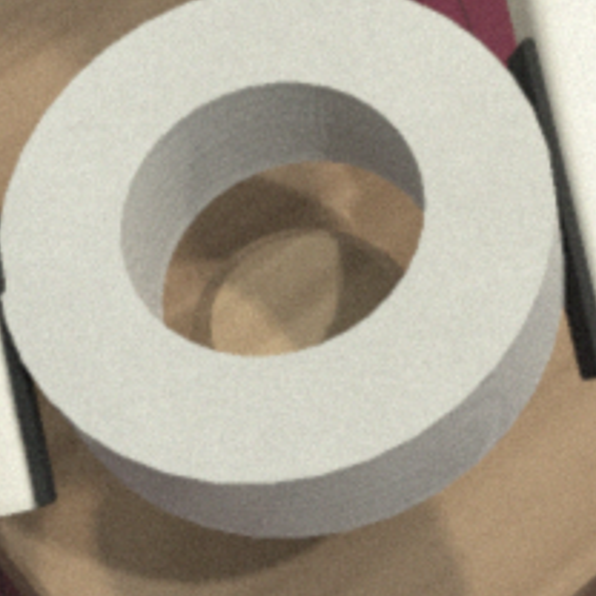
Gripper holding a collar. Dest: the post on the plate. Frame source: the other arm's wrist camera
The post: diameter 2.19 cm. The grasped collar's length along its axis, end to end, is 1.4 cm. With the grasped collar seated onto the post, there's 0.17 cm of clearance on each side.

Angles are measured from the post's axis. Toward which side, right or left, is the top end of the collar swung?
left

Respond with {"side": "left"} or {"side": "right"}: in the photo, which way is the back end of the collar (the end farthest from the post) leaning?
{"side": "left"}
